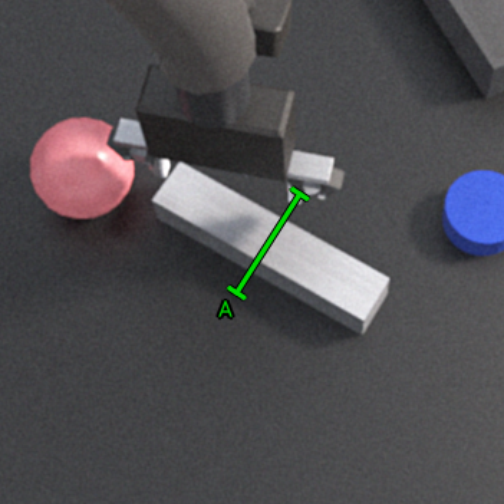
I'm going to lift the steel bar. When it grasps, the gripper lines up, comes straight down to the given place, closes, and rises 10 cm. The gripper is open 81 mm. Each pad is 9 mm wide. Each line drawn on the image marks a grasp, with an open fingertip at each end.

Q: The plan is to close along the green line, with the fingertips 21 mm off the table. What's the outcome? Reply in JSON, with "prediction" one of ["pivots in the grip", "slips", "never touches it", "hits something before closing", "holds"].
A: {"prediction": "holds"}
